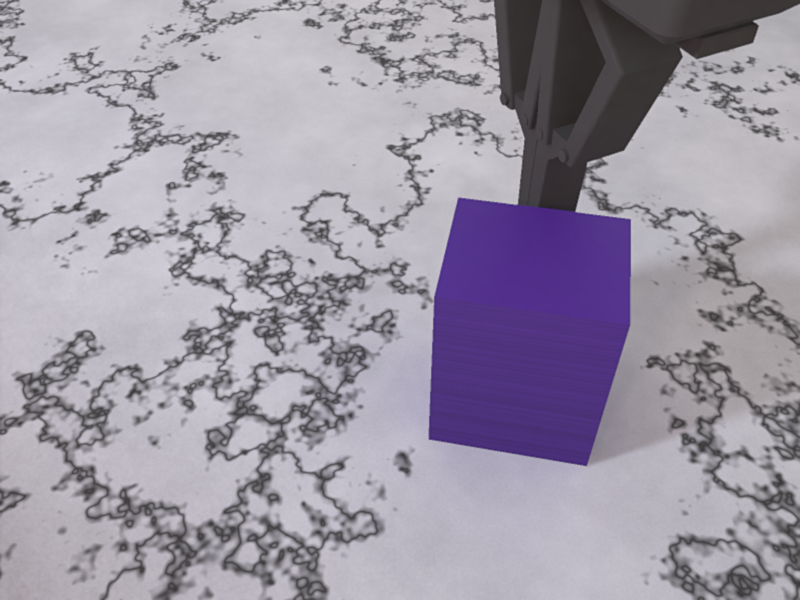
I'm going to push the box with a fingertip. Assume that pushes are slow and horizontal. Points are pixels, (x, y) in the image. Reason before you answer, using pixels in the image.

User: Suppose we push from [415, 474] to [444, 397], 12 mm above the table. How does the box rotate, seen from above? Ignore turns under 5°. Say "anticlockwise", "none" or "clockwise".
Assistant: Center of mass: [524, 335]
Looking along the push, its line passes 27 mm left of the center of mass.
Pushing on the left turns it clockwise.
Answer: clockwise
